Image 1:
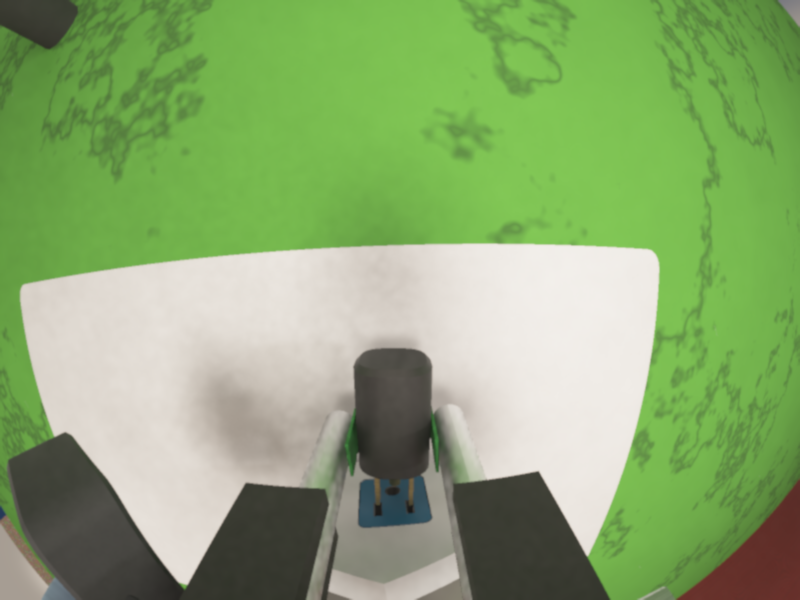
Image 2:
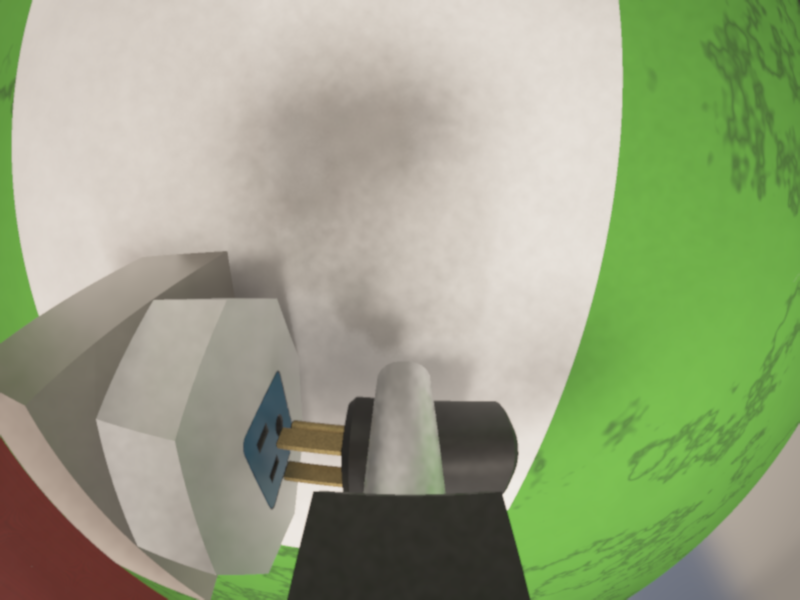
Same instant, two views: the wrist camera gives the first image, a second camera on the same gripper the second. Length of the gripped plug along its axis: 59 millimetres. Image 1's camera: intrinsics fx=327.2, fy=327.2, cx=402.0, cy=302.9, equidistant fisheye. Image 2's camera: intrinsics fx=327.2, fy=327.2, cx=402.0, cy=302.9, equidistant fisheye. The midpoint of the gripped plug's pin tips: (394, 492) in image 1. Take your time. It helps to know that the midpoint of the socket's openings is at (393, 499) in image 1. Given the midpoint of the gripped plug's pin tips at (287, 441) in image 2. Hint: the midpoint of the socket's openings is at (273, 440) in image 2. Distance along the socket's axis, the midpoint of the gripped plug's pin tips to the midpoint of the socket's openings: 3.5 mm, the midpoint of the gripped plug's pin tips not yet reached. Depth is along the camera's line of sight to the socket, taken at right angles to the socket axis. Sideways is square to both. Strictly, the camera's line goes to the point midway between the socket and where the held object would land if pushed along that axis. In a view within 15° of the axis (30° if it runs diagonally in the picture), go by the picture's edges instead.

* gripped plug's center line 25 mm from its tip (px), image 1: (393, 443)
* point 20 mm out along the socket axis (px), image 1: (389, 462)
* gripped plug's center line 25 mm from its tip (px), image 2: (378, 450)
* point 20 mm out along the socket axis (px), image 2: (345, 445)
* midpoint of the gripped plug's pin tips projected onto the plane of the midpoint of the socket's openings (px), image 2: (275, 440)
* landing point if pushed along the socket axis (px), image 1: (395, 498)
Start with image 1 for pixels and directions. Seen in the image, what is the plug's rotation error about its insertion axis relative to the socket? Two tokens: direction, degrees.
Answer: clockwise 4
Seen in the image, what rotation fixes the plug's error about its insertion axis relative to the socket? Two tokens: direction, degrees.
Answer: anticlockwise 4
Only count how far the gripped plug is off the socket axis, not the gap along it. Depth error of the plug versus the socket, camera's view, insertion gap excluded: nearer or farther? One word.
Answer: farther
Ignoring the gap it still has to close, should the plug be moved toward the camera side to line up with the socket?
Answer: Yes
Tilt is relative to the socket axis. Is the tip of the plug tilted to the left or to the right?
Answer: The tip is tilted to the left.
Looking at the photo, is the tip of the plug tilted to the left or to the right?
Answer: To the left.
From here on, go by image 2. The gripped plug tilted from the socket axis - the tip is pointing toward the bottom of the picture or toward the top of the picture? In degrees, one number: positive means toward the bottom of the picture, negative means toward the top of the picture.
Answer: -3
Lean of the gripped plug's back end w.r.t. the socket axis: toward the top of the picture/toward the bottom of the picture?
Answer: down
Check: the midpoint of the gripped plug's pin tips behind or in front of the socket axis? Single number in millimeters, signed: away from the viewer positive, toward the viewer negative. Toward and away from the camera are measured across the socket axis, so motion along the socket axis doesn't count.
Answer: 1
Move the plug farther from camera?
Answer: No
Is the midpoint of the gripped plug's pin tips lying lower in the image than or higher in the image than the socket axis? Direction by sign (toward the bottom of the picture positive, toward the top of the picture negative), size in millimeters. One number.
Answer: 0
